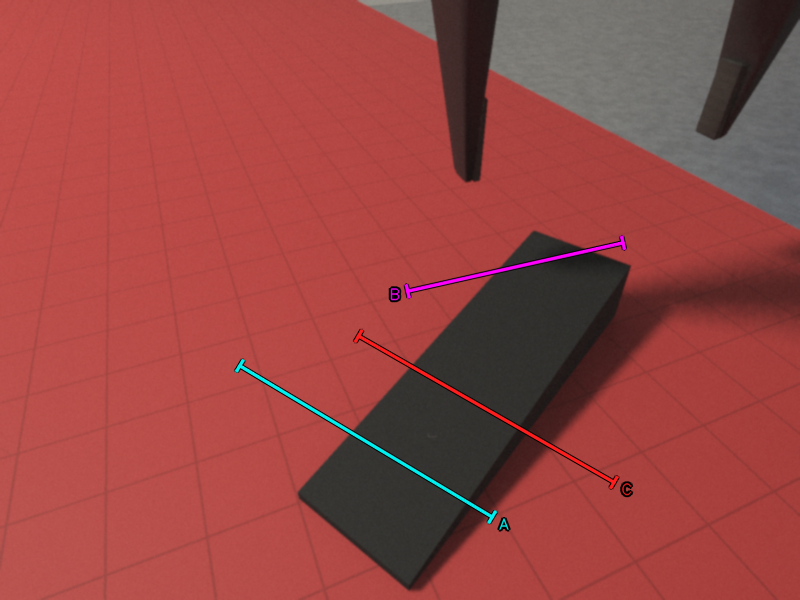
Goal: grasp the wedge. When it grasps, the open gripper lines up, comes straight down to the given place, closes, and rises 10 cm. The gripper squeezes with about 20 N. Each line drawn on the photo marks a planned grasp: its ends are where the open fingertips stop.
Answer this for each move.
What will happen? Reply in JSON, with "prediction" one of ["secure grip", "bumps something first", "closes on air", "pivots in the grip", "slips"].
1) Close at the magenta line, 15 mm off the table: {"prediction": "slips"}
